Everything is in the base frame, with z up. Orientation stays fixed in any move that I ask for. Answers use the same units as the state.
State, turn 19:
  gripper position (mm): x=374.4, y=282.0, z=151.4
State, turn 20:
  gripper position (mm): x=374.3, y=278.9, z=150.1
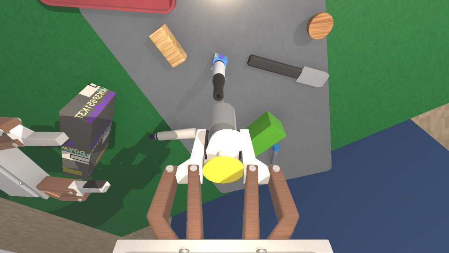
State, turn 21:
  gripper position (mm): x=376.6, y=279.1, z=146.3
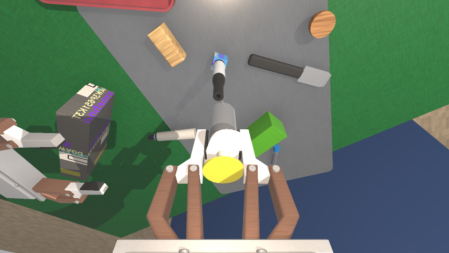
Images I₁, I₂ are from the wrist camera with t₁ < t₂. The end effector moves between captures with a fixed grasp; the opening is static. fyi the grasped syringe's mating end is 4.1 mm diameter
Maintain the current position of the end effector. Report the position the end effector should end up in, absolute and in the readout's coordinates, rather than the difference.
x=376.6, y=279.1, z=146.3
